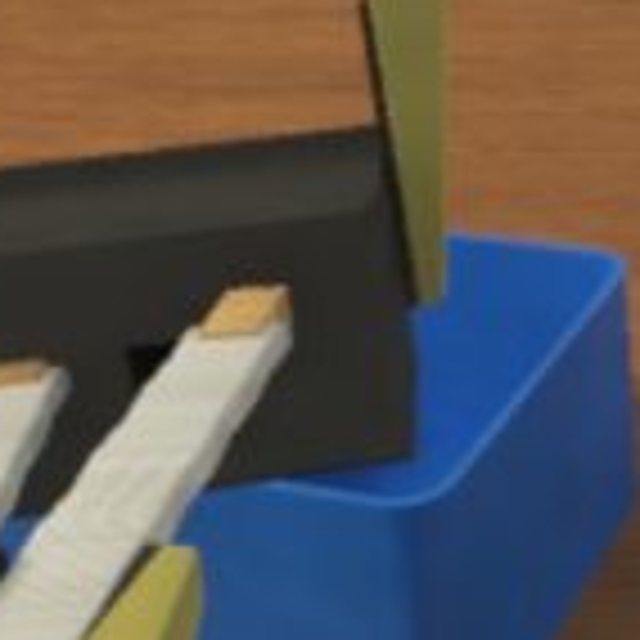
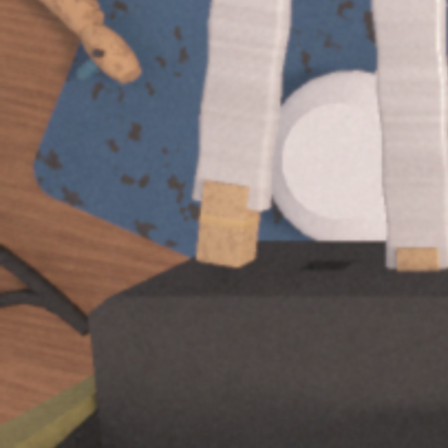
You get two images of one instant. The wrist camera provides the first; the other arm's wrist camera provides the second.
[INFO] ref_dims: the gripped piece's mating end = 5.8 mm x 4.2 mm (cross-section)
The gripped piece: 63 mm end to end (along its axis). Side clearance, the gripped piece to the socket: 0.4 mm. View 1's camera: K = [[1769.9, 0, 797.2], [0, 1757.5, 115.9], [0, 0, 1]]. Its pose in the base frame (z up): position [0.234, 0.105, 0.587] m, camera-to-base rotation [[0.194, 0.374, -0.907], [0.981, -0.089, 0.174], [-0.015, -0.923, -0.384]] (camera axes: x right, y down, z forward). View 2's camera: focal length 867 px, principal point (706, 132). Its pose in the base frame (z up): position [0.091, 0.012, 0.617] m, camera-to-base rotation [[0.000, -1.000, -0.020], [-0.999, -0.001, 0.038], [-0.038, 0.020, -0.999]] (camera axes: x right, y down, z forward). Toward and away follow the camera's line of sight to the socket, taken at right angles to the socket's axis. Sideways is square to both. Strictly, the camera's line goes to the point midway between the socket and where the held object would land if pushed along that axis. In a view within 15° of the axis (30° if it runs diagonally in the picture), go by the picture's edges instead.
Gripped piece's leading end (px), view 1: (261, 306)
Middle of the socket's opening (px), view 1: (163, 367)
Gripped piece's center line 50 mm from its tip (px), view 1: (77, 574)
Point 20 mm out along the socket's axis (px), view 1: (130, 454)
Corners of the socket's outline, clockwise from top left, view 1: (125, 349), (193, 340), (201, 385), (133, 394)
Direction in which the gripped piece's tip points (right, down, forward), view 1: [-0.02, -0.29, 0.96]
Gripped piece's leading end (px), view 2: (225, 259)
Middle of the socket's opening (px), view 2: (325, 265)
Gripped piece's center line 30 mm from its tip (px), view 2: (247, 41)
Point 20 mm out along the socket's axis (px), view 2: (316, 126)
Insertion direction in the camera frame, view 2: [0.00, 0.99, 0.14]
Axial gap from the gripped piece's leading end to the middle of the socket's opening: 2.6 mm
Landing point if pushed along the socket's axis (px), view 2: (227, 278)
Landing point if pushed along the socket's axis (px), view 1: (263, 297)
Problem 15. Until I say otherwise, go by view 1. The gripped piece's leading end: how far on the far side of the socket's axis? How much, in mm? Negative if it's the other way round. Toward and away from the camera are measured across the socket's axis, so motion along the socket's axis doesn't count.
-10.0
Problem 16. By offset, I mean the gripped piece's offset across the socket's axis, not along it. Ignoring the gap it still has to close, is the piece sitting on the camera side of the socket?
Yes
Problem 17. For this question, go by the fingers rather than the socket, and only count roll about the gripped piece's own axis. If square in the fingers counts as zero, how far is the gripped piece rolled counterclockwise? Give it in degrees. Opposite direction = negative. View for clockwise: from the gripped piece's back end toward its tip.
4
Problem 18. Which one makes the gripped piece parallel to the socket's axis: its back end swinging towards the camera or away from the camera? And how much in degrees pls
Towards, 5°
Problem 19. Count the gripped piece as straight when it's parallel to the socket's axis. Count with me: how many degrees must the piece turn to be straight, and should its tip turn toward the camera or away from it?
5 degrees, away from the camera.
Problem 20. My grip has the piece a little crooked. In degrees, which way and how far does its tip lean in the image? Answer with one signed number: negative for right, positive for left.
-9°
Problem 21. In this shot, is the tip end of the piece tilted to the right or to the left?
It's tilted to the right.
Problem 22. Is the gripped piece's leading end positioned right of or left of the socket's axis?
Right
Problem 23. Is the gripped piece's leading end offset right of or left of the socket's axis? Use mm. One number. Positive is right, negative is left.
7.2
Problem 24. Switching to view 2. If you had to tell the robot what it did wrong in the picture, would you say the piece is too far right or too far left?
I'd say it's too far left.
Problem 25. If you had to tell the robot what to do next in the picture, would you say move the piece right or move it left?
I'd say move it right.
